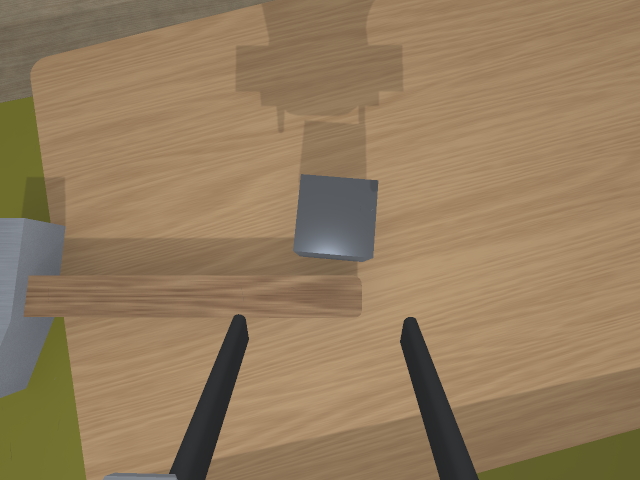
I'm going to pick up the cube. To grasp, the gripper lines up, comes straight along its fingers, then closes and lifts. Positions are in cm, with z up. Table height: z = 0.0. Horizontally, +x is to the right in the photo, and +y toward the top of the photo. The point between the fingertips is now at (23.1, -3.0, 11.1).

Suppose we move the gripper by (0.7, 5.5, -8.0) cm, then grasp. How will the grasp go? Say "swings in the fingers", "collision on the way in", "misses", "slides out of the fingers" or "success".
success
